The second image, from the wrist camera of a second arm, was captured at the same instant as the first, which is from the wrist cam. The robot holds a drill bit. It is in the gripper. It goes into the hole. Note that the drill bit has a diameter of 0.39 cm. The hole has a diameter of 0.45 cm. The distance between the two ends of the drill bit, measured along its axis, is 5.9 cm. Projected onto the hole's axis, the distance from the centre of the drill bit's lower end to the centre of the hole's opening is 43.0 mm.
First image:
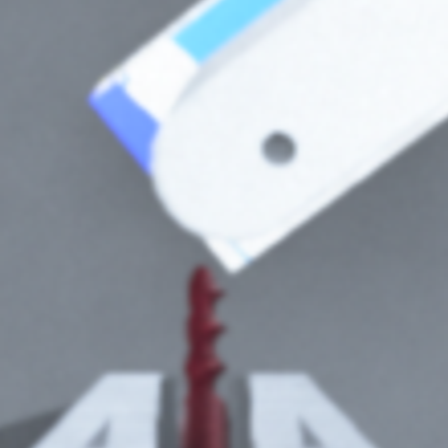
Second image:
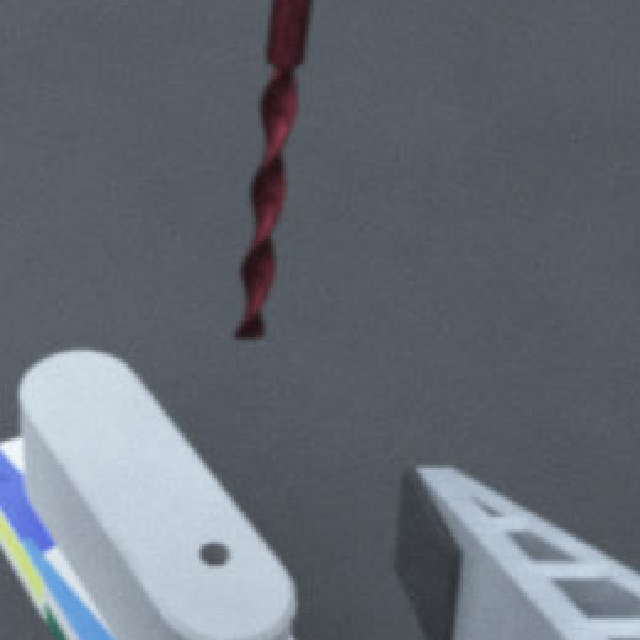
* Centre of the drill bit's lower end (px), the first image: [206, 281]
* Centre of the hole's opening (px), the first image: [279, 149]
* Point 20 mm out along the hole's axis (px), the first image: [262, 198]
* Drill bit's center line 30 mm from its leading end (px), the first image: [205, 399]
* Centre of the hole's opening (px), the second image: [214, 554]
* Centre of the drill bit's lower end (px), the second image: [249, 335]
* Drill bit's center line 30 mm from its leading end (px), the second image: [281, 87]
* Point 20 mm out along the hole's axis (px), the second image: [225, 453]
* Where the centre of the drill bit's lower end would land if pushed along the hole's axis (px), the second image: [222, 574]
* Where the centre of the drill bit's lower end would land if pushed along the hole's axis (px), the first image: [250, 161]
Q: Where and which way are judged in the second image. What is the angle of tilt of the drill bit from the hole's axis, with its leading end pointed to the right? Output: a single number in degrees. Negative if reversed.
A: -1
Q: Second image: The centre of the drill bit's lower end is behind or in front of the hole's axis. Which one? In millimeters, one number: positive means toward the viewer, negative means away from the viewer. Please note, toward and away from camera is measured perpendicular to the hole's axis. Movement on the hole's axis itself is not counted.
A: 3.5
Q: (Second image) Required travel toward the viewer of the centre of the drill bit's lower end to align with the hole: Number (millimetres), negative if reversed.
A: -3.5
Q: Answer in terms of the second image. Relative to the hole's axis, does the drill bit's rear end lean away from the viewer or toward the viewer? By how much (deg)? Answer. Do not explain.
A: Away, 7 degrees
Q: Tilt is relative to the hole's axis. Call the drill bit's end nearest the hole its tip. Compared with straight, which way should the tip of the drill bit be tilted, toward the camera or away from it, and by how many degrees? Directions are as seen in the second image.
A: Away from the camera, 7°
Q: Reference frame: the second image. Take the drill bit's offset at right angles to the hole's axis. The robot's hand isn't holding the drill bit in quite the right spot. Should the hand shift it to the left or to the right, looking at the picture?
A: It should shift it to the left.
